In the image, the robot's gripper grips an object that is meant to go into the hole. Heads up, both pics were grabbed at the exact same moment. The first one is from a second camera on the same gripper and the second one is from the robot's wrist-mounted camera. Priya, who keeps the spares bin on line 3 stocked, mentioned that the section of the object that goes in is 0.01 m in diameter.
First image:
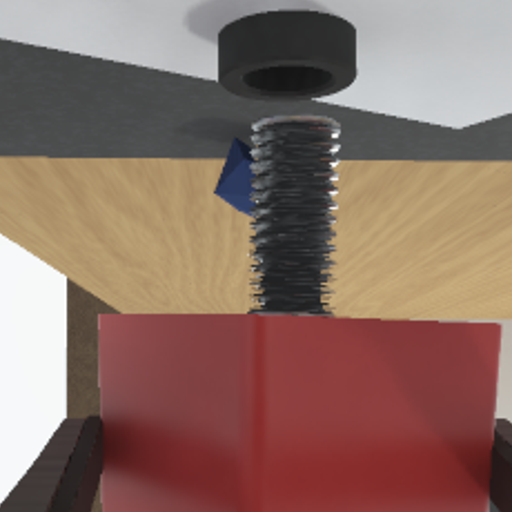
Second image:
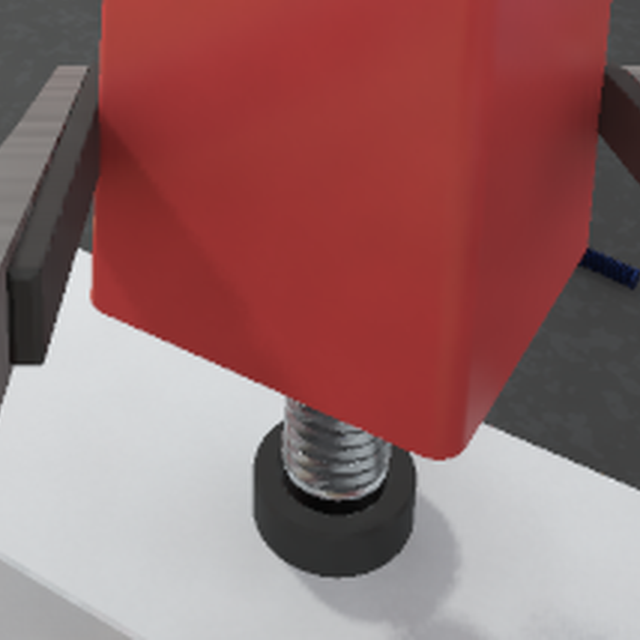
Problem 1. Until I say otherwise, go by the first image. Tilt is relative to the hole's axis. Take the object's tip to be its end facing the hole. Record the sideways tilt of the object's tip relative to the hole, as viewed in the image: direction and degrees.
Right, 2°
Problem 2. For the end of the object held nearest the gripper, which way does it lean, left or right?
left
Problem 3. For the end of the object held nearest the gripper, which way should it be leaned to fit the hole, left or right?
right
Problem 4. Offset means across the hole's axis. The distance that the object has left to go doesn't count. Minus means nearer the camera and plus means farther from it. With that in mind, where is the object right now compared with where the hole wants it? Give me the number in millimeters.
-4.9 mm
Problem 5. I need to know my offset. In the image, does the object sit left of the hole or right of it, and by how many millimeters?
Right of it, 1.0 mm
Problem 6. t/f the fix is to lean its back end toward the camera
true
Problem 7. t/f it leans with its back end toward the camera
false
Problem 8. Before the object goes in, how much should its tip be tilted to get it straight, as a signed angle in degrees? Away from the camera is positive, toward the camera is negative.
+3°
